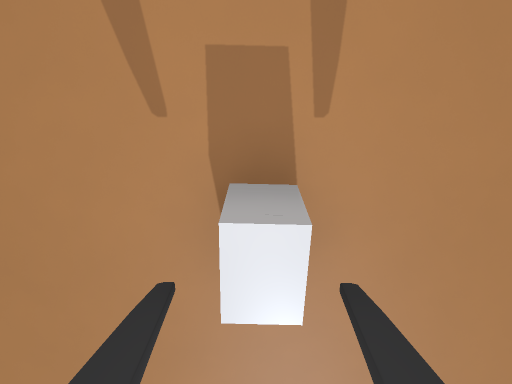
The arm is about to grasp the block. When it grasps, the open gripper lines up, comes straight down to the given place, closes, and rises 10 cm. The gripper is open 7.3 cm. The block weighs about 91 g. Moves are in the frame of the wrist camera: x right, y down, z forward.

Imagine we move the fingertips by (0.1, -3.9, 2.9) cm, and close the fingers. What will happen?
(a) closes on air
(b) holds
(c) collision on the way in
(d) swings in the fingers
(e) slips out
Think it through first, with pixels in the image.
Open fingertips: (191, 197) and (327, 198)
Their height above the table: 1.0 cm
Way in: clear.
The fingers overlap it by 4.0 cm from their tips.
Width at the pads: 3.7 cm
Once gripped, the pads press on it head-on.
Weight: about 91 g
Center of mass: (262, 247), 2.2 cm horizontally from the middle of where it's gripped
The pads can hold that.
Answer: b

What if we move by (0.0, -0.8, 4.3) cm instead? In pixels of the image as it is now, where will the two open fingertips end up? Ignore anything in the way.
(194, 249) and (318, 250)

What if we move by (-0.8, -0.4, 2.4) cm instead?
(171, 265) and (310, 265)
